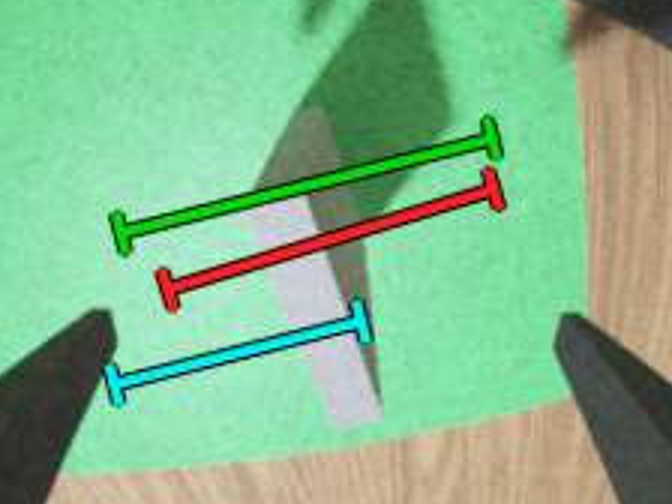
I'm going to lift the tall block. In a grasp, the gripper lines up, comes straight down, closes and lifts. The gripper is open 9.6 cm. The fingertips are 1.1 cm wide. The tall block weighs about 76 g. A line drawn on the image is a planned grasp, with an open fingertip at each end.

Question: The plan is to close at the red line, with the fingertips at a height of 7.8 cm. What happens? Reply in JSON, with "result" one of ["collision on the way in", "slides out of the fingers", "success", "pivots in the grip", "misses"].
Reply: {"result": "success"}
